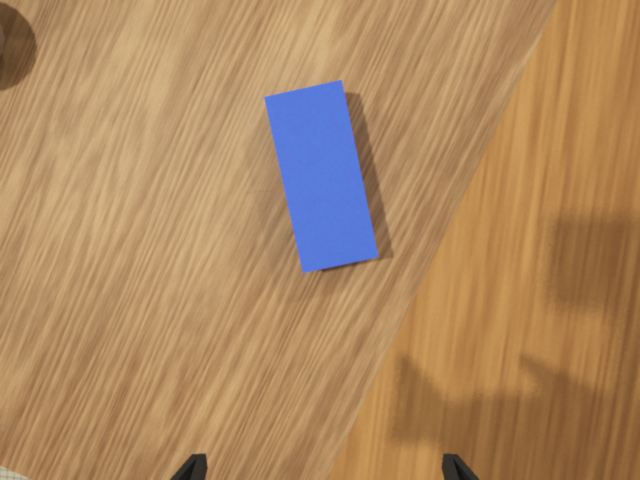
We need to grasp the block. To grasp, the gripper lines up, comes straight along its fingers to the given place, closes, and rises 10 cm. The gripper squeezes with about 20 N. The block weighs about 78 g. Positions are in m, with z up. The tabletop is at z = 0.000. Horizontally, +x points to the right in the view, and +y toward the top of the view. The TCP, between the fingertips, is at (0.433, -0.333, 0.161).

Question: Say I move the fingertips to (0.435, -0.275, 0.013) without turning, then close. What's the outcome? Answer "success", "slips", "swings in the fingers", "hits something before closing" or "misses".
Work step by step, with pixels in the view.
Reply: Open fingertips: (274, 203) and (379, 203)
Their height above the table: 0.013 m
Way in: clear.
The fingers overlap it by 0.014 m from their tips.
Width at the pads: 0.040 m
Once gripped, the pads press on it about 10° from head-on.
Weight: about 78 g
Center of mass: (321, 179)
The pads can hold that.
Answer: success
